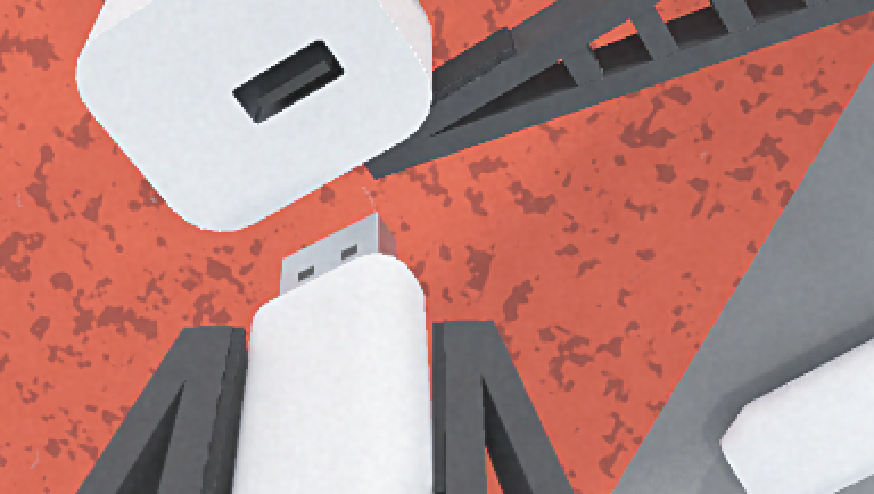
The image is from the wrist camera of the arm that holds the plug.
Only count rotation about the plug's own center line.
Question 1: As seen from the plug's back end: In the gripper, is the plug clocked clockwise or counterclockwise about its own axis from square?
counterclockwise
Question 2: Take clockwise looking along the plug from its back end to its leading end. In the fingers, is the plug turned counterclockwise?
yes
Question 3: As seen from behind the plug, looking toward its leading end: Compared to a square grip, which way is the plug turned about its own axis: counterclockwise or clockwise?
counterclockwise
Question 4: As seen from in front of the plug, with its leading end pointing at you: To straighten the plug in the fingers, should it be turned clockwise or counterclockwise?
counterclockwise
